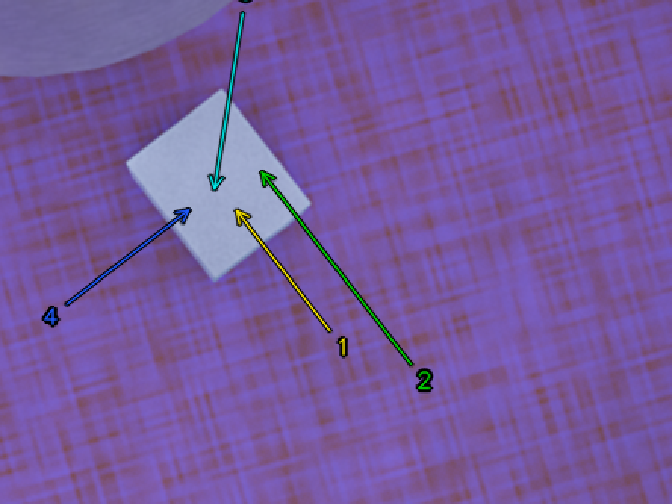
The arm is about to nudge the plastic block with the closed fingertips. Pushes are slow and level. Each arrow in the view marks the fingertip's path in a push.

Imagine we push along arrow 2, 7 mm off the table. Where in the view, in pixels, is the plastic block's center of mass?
(217, 189)

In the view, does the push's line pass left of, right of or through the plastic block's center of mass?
Right of it

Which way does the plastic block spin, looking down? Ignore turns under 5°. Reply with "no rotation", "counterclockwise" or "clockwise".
counterclockwise
